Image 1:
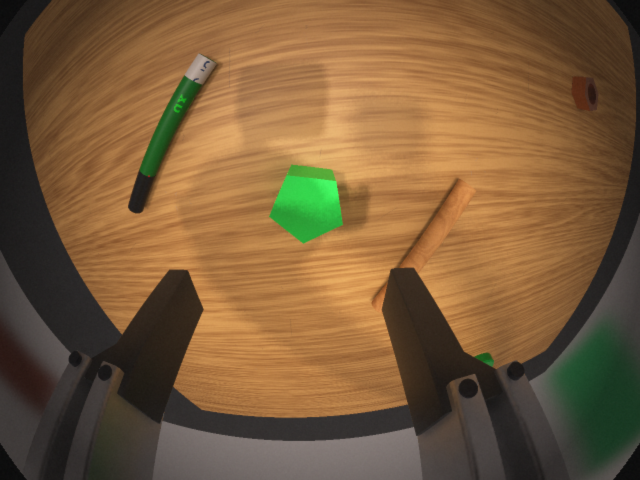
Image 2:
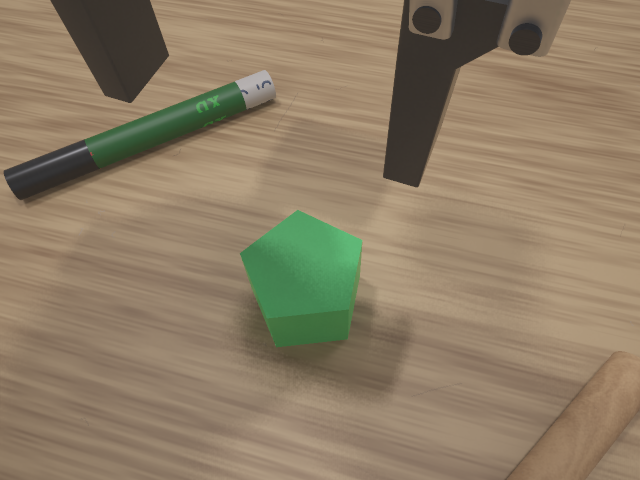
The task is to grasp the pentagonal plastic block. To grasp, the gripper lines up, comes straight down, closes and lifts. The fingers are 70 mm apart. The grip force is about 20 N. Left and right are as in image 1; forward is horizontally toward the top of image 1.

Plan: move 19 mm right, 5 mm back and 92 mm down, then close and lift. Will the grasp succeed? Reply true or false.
false

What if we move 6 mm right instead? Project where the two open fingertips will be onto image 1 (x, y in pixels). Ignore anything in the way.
(209, 292) and (400, 290)

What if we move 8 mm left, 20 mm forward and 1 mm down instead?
(163, 244) and (369, 241)

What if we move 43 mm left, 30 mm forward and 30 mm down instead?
(135, 195) and (269, 183)

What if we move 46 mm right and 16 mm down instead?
(317, 267) and (467, 260)

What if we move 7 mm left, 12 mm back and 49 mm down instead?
(224, 248) and (347, 246)

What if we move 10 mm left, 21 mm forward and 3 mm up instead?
(151, 249) and (365, 247)

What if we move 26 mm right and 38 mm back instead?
(274, 353) and (420, 344)

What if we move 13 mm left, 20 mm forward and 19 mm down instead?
(175, 223) and (347, 218)
